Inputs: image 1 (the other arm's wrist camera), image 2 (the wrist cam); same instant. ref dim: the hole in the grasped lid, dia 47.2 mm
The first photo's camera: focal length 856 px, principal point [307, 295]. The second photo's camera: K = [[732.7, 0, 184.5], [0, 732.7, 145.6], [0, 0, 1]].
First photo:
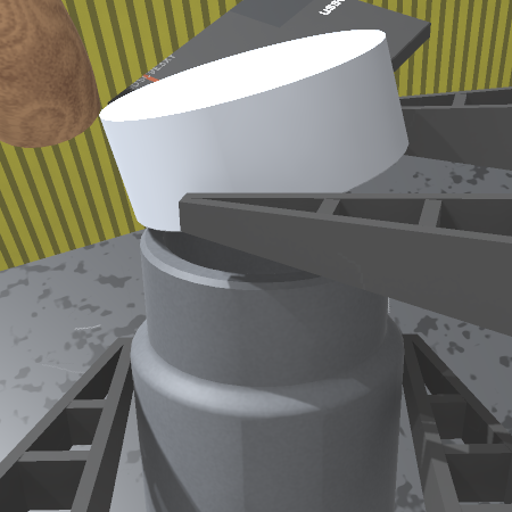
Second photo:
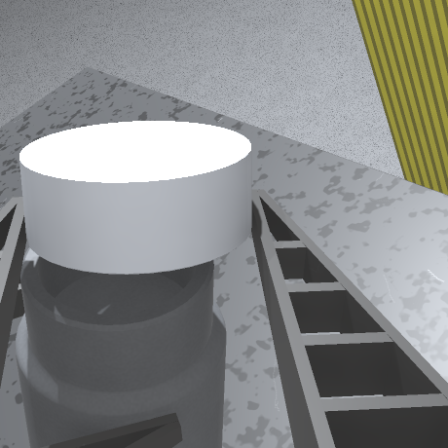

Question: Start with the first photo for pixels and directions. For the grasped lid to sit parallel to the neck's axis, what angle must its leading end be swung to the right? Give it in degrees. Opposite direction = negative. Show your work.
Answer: Leading end at [271, 174]
10 mm back along its center line: [256, 122]
If it were straight, that would be at [270, 121]
The difference has a component of 14.2 px to the left
At about 5.59 px/mm, that's 14.2 / 5.59 = 2.5 mm
Its back end leans asin(2.5 / 10) = 14° that way, so its leading end points to the right
Answer: -14

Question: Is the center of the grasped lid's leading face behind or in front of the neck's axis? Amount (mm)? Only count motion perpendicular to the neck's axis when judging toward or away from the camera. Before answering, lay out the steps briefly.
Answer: The first photo: leading end at [271, 174], neck at [266, 231]
The second photo: leading end at [140, 227], neck at [117, 259]
Let g be the gap along the axis, d the offset away from the first photo's camera, and s the offset to the right in the first photo
s ≈ 1.1 mm
In the first photo it looks 10.3 mm out along the axis: 0.93 g + 0.38 d = 10.3
In the second photo it looks 5.6 mm across the axis (right is positive): 0.98 d + 0.21 s = 5.6
Solving: g = 8.8 mm, d = 5.5 mm
Answer: 5.5 mm behind

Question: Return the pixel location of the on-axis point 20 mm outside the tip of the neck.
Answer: [264, 123]

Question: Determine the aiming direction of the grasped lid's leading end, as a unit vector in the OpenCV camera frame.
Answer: [0.25, 0.88, 0.39]

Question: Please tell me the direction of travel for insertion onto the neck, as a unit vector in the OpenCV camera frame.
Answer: [0.00, 0.90, 0.45]

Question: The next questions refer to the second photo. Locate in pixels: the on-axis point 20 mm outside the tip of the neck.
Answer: [113, 188]

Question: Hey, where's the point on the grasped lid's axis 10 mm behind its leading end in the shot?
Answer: [138, 185]

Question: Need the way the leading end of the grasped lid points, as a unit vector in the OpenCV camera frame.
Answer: [0.03, 0.97, 0.26]

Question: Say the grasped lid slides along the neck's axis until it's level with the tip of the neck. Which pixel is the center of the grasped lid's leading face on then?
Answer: [141, 257]

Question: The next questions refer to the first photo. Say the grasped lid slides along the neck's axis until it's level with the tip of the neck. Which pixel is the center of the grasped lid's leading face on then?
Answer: [271, 220]
